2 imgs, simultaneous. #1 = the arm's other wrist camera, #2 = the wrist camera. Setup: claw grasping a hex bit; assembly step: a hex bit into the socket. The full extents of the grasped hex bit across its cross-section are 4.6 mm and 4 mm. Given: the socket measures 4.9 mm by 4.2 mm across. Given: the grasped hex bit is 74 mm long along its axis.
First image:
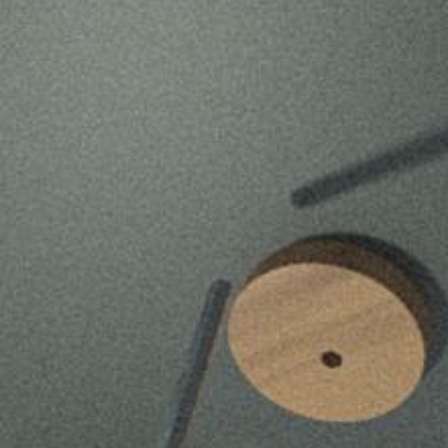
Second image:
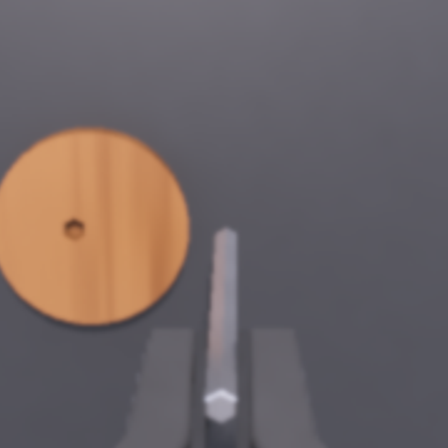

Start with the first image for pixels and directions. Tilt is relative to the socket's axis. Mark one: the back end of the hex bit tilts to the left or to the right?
right
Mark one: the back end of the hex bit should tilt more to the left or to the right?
left
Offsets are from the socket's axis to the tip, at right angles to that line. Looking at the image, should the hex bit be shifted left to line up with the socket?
No
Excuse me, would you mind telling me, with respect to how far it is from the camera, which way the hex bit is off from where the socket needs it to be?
Too near the camera
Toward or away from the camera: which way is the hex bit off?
Toward the camera
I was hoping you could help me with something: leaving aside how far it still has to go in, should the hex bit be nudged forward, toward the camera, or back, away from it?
back
